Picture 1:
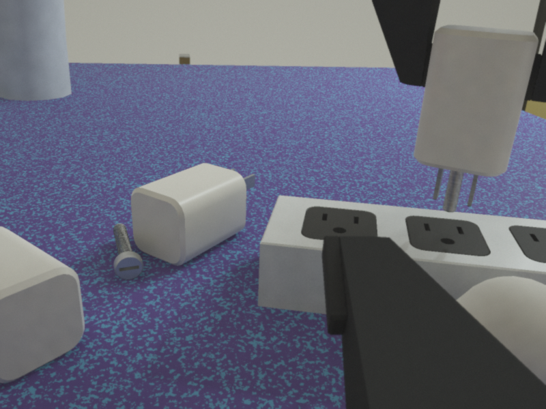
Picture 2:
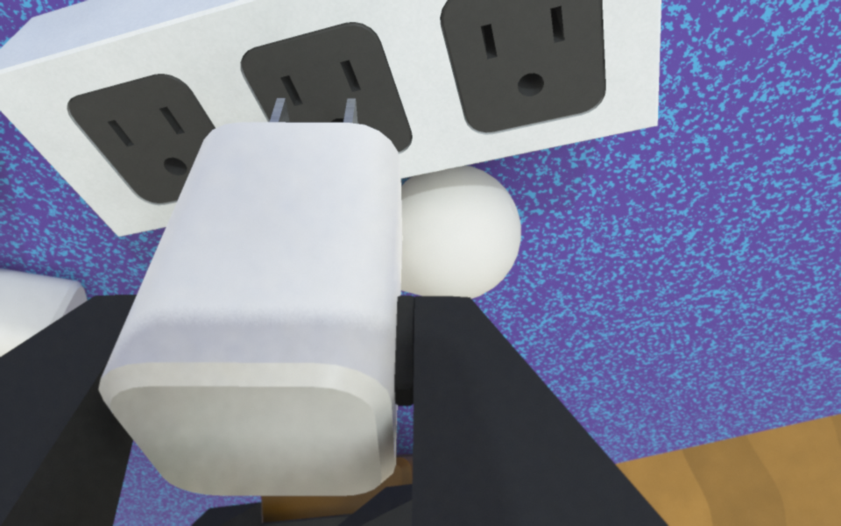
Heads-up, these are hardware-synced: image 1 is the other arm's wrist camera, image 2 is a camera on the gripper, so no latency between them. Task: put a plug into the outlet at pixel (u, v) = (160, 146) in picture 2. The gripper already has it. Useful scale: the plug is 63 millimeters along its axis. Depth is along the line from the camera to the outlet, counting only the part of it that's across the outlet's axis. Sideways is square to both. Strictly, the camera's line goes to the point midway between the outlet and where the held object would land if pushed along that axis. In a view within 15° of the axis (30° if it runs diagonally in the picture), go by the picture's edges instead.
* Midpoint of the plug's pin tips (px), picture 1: (450, 205)
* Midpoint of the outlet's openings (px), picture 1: (340, 223)
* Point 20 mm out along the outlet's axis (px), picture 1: (344, 176)
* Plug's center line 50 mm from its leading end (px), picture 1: (479, 70)
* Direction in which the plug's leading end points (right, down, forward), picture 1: [-0.06, 0.92, 0.39]
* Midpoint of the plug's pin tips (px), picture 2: (322, 135)
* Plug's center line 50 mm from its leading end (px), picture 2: (278, 355)
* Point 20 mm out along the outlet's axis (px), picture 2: (128, 207)
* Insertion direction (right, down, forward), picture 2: [0.02, -0.74, 0.67]
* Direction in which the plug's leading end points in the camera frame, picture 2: [0.00, -0.73, 0.68]
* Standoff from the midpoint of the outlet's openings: 11.9 mm
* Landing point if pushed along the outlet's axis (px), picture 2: (329, 101)
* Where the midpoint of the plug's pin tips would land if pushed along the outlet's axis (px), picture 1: (445, 233)
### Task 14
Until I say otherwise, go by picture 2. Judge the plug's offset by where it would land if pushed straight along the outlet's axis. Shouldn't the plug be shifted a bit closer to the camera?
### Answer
No
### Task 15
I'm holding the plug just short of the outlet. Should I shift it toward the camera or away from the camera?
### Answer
I should shift it away from the camera.
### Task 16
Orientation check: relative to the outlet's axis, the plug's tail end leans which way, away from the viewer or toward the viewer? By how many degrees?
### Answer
Toward, 1°
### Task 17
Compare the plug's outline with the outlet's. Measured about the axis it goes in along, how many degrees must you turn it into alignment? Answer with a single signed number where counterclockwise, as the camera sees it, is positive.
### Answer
+16 degrees
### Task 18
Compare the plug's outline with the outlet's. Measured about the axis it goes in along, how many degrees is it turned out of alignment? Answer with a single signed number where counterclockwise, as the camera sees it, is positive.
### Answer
-16 degrees
